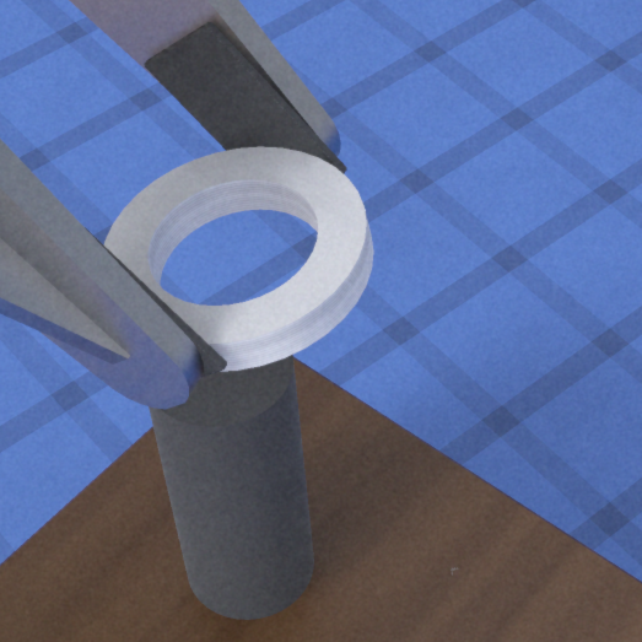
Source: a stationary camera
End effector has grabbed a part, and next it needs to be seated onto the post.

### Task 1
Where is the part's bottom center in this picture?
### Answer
(243, 270)
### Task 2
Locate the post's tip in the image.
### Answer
(217, 365)
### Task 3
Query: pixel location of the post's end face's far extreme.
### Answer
(209, 308)
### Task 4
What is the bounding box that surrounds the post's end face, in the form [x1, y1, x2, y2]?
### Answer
[142, 307, 293, 426]
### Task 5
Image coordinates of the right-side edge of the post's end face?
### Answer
(292, 354)
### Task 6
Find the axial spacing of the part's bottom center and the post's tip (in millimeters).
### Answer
16.6
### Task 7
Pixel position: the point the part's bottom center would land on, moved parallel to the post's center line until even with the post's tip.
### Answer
(255, 358)
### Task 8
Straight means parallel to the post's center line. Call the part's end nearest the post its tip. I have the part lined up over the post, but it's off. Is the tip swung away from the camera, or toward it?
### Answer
Toward the camera.
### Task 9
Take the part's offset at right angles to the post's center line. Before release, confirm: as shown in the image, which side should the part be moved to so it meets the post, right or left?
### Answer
Left
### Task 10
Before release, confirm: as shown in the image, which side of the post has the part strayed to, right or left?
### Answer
Right
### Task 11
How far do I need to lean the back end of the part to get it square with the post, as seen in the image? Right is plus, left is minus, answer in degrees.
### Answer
8.2°
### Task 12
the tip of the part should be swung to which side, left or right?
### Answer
left
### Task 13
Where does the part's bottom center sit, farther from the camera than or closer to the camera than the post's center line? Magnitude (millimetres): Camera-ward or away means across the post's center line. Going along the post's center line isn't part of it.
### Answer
0.2 mm farther
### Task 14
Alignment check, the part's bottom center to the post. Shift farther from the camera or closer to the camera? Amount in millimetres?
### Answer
0.2 mm closer
